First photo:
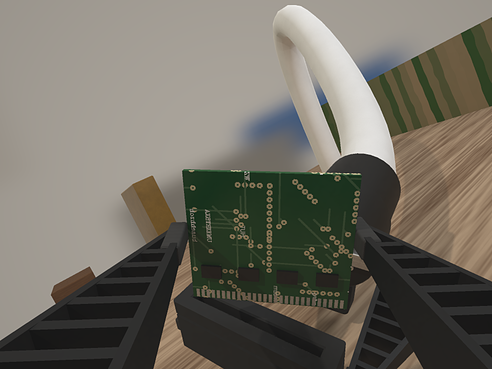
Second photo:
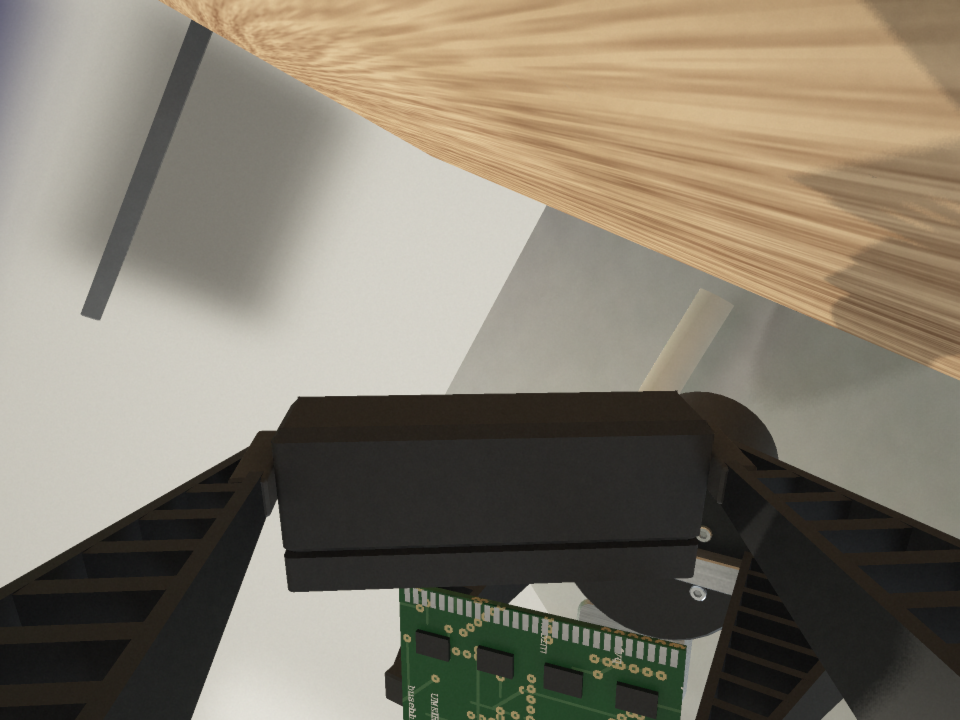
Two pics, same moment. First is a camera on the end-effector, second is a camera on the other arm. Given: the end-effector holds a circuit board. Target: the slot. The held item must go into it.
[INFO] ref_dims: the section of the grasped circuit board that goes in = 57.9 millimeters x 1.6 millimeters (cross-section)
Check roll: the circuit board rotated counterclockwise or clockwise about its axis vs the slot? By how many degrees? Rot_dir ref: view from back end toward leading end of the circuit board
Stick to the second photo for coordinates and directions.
24.7° counterclockwise

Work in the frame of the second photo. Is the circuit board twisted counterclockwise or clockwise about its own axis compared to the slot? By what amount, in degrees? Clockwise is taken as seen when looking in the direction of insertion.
24.7° counterclockwise

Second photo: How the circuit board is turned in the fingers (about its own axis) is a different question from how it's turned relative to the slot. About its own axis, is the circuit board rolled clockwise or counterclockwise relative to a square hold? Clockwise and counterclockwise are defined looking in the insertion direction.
Clockwise

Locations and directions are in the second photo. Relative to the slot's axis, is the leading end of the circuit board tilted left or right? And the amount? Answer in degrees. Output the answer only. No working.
1.0° left

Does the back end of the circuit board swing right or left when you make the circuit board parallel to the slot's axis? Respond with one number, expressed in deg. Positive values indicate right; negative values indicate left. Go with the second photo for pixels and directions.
-1.0

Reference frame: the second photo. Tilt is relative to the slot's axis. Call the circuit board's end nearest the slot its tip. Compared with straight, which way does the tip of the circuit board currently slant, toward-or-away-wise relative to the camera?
Away from the camera

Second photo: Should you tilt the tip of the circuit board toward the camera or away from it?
toward
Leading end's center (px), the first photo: [267, 301]
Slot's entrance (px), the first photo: [250, 319]
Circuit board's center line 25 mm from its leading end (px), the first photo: [268, 244]
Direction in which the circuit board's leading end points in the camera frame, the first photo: [0.02, 0.94, 0.34]
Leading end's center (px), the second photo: [531, 611]
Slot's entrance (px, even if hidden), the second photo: [491, 555]
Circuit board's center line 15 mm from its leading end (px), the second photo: [530, 676]
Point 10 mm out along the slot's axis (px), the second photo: [490, 598]
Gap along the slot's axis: 12 mm
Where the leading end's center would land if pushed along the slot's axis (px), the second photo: [533, 558]
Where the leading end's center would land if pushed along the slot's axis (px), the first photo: [269, 324]

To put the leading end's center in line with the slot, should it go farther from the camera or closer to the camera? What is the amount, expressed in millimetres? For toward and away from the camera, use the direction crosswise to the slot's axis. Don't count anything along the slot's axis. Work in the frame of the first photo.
4 mm farther

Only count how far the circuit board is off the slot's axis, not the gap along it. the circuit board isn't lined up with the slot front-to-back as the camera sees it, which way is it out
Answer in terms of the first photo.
forward, toward the camera
